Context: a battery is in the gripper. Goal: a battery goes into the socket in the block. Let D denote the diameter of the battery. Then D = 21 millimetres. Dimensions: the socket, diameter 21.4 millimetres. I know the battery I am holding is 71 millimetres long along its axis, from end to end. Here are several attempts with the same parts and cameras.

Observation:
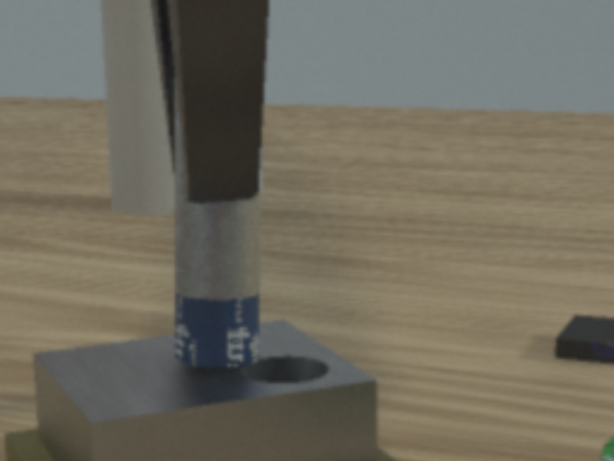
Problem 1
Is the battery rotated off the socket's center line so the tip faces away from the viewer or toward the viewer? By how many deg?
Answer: toward, 4 deg

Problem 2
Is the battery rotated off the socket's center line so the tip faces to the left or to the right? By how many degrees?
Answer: left, 2 deg
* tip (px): (216, 358)
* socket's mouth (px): (284, 369)
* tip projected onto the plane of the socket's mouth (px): (216, 362)
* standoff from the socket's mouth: 1.1 mm

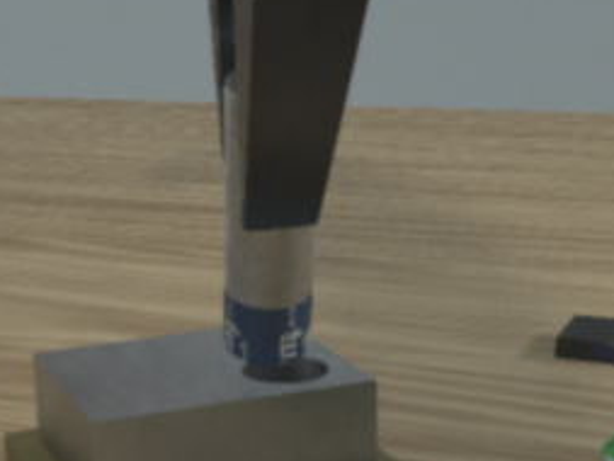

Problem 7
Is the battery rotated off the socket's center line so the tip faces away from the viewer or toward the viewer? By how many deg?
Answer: away, 21 deg

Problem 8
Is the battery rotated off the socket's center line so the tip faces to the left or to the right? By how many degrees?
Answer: left, 3 deg
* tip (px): (267, 339)
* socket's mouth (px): (284, 369)
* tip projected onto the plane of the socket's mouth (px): (268, 370)
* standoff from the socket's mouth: 7.8 mm

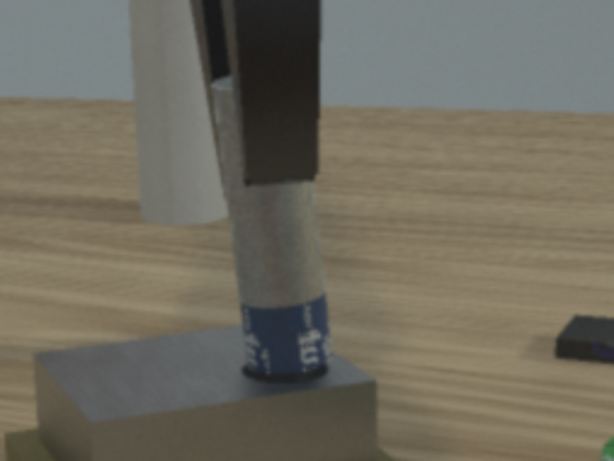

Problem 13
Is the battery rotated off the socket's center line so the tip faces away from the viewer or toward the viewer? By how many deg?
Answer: away, 2 deg

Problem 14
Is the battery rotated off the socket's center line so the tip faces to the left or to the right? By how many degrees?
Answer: right, 5 deg
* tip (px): (290, 359)
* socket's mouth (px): (284, 369)
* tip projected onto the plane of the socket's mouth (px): (290, 363)
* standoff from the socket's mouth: 1.0 mm

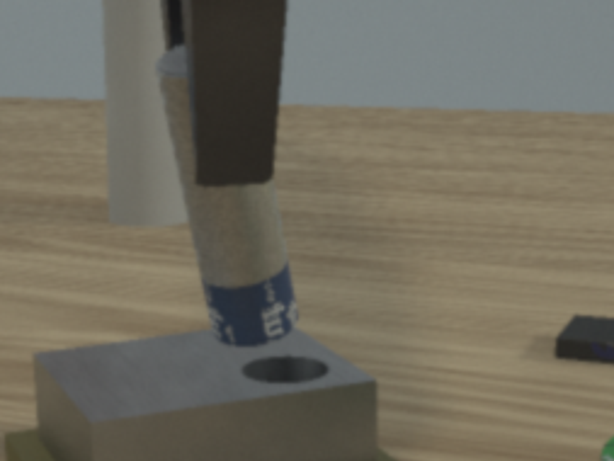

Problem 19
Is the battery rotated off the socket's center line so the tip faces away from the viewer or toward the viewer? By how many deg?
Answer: away, 15 deg

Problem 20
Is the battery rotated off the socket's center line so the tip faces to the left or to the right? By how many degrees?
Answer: right, 8 deg
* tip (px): (255, 324)
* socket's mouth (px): (284, 369)
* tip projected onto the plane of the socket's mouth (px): (256, 371)
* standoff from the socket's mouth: 11.9 mm

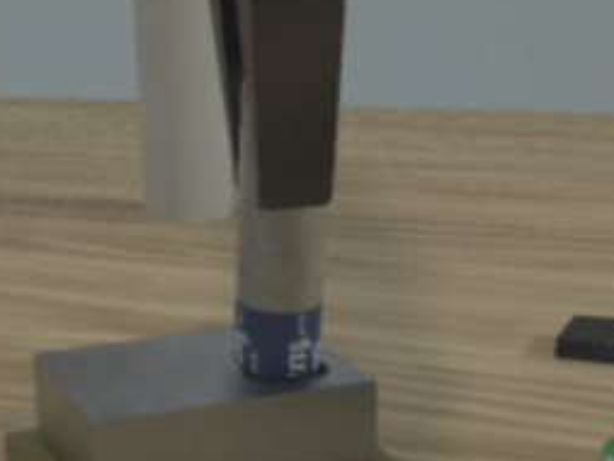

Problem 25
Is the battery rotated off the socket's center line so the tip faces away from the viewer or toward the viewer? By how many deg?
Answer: away, 7 deg

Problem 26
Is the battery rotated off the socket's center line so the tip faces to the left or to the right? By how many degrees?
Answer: left, 4 deg
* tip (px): (276, 359)
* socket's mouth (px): (284, 369)
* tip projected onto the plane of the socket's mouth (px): (276, 365)
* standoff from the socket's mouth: 1.4 mm
